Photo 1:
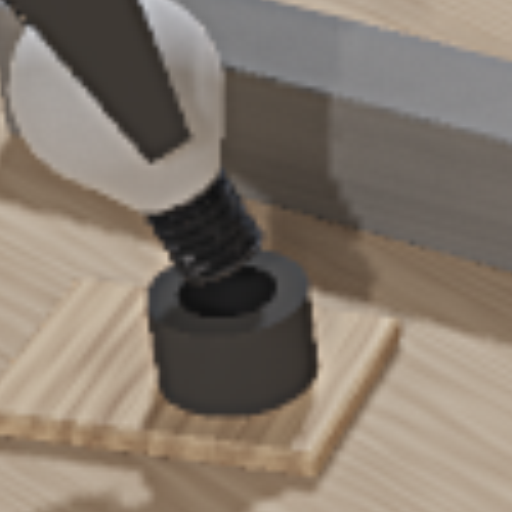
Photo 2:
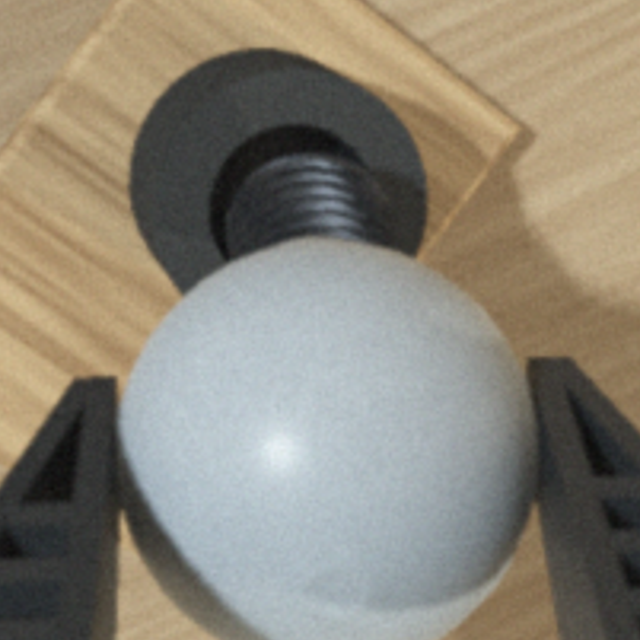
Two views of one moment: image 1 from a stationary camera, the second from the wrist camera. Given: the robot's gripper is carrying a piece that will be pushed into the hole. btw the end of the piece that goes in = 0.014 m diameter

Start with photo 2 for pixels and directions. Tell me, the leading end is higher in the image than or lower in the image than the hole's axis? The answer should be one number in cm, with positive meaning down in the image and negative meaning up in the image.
-0.01
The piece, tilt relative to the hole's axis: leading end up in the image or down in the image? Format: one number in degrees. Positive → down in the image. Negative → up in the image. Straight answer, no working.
-20
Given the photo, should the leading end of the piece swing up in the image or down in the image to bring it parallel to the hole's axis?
down
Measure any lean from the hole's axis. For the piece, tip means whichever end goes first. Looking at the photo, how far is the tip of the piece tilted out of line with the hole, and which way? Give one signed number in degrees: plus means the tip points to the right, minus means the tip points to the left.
10°
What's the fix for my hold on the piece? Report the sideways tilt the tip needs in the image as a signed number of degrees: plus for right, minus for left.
-10°
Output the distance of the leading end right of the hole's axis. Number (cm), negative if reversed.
+0.01
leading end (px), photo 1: (223,257)
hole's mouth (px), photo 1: (227,291)
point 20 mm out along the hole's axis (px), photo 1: (211,178)
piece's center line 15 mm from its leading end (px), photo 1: (173,178)
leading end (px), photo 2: (309,220)
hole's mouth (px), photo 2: (292,208)
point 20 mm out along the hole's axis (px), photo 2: (348,257)
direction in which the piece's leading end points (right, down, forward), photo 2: [-0.06, -0.47, 0.88]
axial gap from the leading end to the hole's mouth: 0.61 cm
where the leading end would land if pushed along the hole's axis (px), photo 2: (293,206)
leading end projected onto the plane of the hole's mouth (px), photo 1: (228,291)
